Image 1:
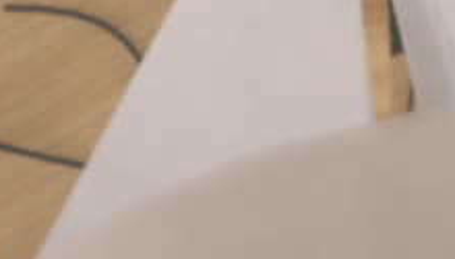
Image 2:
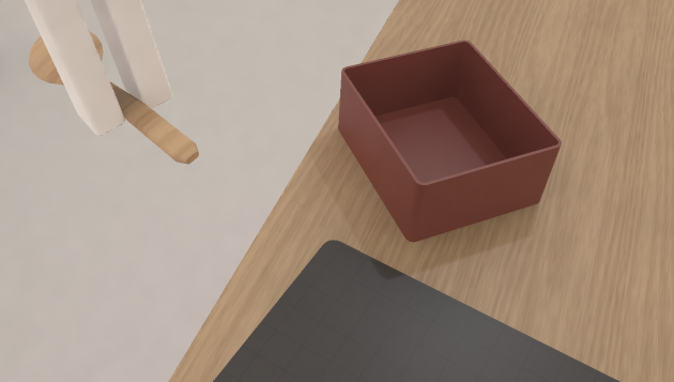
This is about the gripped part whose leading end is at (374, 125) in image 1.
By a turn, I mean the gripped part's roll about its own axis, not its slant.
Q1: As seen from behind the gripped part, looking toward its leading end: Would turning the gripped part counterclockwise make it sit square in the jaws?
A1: Yes

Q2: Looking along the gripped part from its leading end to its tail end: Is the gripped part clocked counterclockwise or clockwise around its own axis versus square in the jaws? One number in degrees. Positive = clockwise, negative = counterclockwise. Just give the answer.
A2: -10

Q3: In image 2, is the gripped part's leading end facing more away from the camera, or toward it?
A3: Toward

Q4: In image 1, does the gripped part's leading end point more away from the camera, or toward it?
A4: Away
